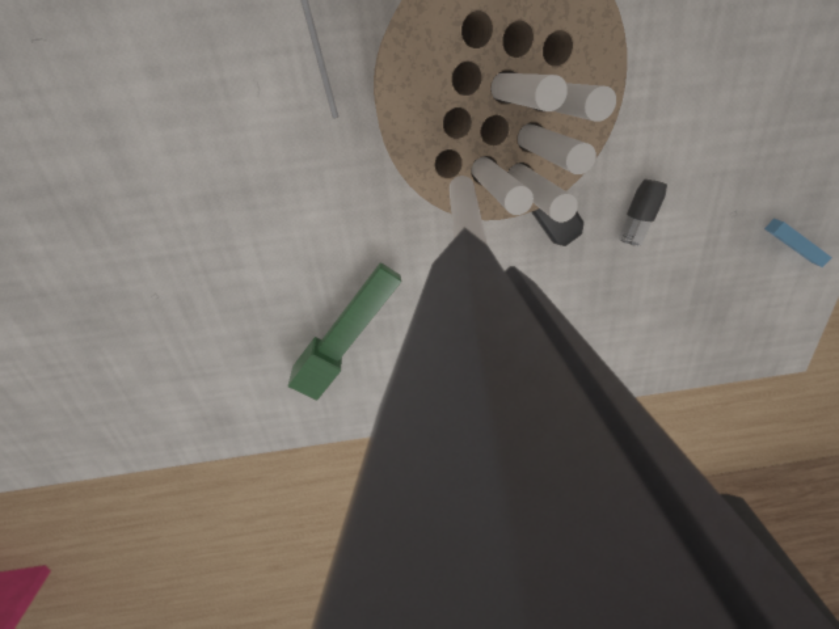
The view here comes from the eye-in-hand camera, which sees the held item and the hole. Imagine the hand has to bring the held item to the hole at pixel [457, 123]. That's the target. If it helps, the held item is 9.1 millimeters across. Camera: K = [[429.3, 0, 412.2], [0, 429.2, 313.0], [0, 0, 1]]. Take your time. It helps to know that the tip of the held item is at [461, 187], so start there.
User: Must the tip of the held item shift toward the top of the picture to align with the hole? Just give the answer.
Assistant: yes
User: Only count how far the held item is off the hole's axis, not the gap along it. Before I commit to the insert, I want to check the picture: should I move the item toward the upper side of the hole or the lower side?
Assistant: Move it toward the upper side in the picture.
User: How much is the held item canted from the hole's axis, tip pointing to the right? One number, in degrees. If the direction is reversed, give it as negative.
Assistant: 7
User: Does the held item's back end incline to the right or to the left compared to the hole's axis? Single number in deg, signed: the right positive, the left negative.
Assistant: -7
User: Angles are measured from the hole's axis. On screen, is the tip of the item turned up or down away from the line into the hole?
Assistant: up
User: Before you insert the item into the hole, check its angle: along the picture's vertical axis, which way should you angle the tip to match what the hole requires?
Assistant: Down
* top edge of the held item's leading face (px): [462, 176]
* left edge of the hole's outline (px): [443, 123]
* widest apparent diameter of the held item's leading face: 23 px
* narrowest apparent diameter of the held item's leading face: 21 px
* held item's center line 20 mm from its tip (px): [465, 209]
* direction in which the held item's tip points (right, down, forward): [0.03, -0.61, 0.79]
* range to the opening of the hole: 17.9 cm
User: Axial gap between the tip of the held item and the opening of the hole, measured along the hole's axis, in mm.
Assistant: Hard to tell when looking along the axis: probably 2 to 21 mm. A look from the side would settle it.
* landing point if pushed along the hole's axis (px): [452, 175]
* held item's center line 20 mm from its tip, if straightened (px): [472, 201]
